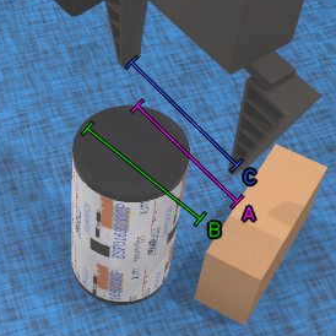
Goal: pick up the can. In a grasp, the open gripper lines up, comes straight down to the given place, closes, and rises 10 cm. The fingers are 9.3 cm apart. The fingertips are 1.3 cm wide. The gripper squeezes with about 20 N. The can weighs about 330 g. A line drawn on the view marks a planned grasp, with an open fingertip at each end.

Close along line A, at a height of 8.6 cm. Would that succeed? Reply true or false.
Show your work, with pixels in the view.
Open fingertips: (137, 106) and (237, 201)
Way in: clear.
Between the pads: nothing. They close 0.6 cm to the side of it.
Answer: false
